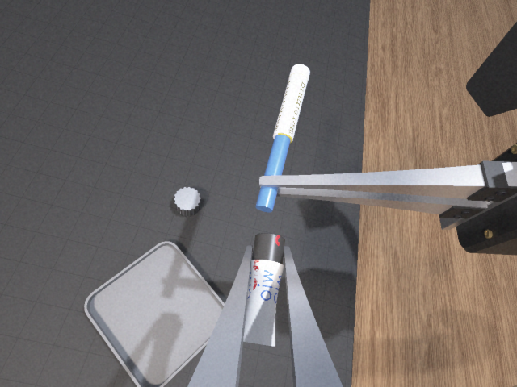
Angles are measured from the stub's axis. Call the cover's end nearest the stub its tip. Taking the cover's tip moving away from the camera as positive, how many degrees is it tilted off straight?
4.1°

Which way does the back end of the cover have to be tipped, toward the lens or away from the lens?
Away from the lens

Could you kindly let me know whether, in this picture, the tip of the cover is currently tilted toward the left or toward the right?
The tip is tilted toward the left.

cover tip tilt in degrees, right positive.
-6.2

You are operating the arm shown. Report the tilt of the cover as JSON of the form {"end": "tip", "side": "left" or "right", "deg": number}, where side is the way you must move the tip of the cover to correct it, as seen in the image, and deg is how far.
{"end": "tip", "side": "right", "deg": 6.2}

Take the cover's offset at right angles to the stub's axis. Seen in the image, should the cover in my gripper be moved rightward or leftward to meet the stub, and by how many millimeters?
Leftward, 7.2 mm

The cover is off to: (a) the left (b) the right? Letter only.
b

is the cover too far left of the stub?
no

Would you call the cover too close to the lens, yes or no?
No

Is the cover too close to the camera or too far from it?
Too far

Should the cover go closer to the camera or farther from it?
Closer
